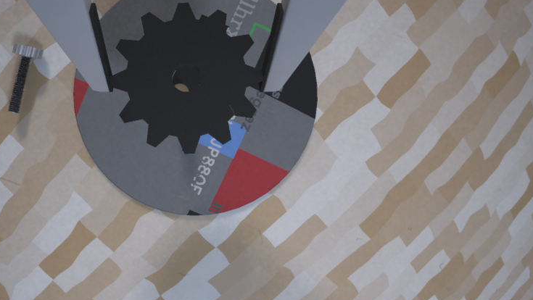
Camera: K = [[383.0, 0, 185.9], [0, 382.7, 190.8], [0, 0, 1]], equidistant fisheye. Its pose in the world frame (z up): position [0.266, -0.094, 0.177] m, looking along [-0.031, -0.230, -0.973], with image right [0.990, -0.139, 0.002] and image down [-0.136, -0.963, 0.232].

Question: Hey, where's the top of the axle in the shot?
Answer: (179, 92)

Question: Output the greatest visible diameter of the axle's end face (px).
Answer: 18 px

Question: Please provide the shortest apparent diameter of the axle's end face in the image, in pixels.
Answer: 18 px

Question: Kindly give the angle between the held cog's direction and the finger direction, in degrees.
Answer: 37 degrees

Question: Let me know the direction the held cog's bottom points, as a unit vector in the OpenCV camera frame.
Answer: [-0.01, -0.23, 0.97]

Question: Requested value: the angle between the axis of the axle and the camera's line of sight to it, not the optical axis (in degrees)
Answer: 2 degrees

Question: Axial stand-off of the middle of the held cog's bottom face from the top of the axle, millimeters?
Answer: Unclear when looking along the axis: about 19 to 35 mm. A look from the side would help.

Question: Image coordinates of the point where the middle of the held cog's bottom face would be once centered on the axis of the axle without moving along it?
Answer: (178, 90)

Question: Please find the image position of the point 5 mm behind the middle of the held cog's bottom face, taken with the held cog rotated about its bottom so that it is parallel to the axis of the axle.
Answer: (186, 77)

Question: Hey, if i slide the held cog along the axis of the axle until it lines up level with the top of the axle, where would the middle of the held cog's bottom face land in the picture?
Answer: (186, 82)

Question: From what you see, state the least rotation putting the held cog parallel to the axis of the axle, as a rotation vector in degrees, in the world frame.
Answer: [0, 0, 0]

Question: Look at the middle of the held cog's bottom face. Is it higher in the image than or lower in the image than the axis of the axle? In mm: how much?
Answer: Higher, 3.8 mm

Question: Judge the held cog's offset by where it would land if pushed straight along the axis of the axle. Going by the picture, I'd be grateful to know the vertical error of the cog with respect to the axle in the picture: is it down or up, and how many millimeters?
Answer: Up, 3.8 mm

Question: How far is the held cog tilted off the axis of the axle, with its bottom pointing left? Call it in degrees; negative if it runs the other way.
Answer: 0

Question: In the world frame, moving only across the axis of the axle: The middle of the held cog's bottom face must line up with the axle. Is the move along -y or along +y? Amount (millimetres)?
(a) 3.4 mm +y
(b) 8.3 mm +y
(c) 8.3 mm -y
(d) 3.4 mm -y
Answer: d

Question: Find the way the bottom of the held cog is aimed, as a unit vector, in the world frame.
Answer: [0.00, 0.00, -1.00]

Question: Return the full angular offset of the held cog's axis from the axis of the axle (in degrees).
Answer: 0 degrees
